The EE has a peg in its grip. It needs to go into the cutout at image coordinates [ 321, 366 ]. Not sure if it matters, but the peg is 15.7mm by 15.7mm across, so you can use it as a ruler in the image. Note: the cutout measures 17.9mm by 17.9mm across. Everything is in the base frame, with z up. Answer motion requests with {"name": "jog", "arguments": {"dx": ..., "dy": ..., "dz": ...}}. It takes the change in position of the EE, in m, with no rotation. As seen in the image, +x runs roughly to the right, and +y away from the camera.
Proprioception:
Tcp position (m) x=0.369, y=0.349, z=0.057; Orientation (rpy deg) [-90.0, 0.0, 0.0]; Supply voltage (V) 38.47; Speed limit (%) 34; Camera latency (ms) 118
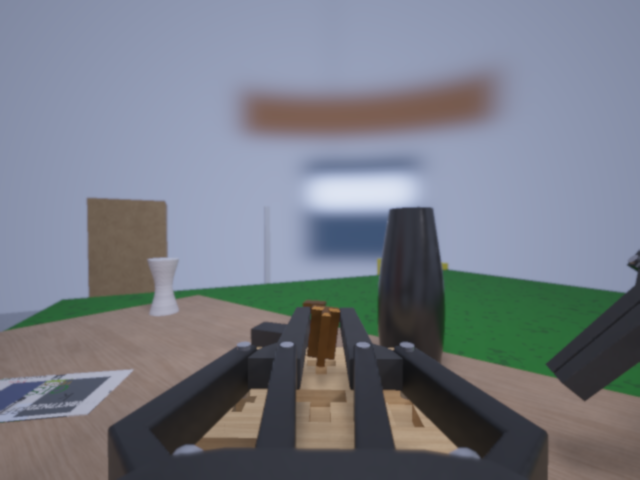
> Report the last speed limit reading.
34%
